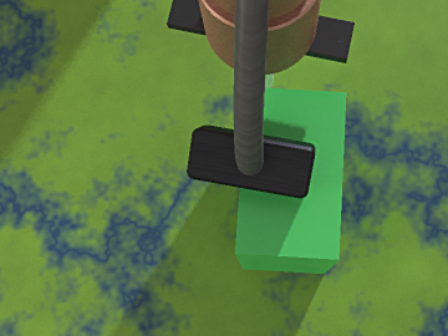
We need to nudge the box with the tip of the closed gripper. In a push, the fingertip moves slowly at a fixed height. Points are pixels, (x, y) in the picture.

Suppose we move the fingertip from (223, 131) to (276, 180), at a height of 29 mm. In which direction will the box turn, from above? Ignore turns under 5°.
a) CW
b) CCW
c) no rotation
a
